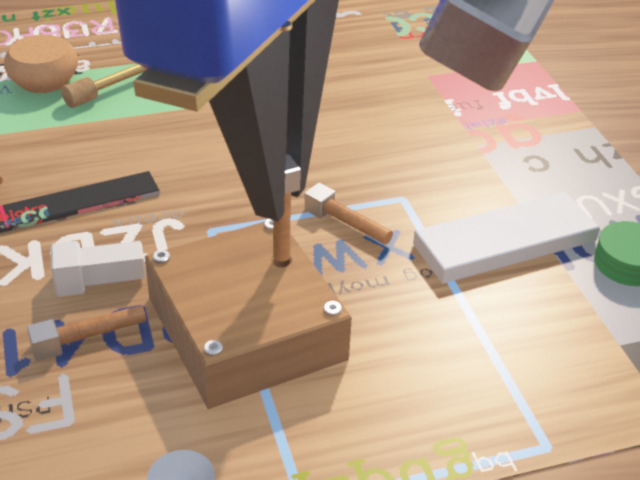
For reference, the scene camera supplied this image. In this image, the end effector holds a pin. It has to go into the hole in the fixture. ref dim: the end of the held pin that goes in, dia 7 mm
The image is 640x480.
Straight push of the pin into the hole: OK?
Yes. It's lined up and straight, so push it straight in.
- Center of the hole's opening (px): (281, 260)
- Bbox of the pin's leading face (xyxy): [272, 249, 290, 261]
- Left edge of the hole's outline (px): (272, 260)
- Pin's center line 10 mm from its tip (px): (281, 236)
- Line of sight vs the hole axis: 48.5°
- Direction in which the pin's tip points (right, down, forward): [-0.03, 0.76, 0.64]
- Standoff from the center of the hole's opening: 2.6 mm
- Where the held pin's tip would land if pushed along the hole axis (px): (281, 260)
